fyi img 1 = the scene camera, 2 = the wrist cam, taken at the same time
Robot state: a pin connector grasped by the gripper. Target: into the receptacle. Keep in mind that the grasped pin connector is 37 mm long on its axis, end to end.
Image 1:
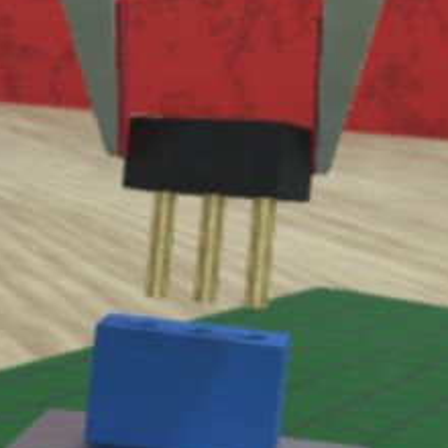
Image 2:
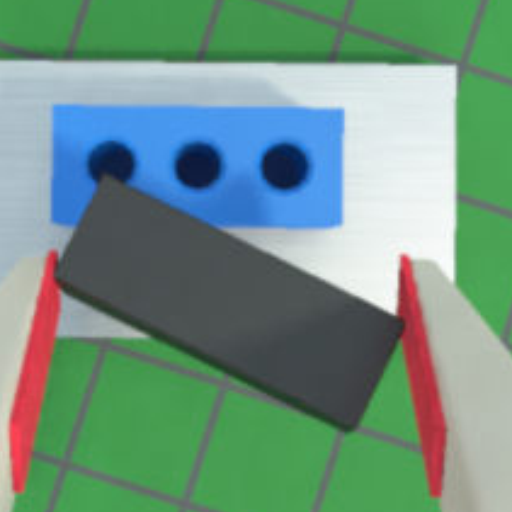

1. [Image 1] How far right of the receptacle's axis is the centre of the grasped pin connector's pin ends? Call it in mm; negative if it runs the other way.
1.4
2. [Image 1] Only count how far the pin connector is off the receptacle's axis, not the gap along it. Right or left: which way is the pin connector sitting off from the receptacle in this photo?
right
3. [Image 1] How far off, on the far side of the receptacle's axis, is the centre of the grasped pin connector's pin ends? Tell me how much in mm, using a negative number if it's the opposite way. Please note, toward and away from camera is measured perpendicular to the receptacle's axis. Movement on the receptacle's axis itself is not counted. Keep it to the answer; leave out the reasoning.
-23.0
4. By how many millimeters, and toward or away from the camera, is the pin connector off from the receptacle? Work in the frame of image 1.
23.0 mm toward the camera.
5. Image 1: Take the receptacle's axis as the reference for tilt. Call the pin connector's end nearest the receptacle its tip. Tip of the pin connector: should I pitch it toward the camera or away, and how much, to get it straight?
Away, 9°
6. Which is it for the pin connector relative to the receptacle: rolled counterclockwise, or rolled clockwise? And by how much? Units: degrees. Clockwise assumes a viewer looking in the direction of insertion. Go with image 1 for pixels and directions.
26 degrees clockwise
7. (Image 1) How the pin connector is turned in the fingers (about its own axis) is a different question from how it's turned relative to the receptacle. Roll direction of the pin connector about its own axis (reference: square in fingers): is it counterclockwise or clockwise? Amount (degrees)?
26 degrees clockwise
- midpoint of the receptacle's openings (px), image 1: (194, 329)
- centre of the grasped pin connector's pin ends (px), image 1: (204, 302)
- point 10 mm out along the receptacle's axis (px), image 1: (199, 283)
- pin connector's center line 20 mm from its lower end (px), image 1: (213, 204)
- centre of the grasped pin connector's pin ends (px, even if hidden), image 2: (228, 332)
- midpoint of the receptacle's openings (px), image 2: (197, 165)
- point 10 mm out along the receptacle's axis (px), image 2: (198, 160)
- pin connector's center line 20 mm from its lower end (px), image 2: (228, 316)
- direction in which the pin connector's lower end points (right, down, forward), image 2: [0.02, 0.15, 0.99]
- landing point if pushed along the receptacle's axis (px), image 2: (226, 329)
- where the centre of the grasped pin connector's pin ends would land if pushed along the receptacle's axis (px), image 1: (199, 350)
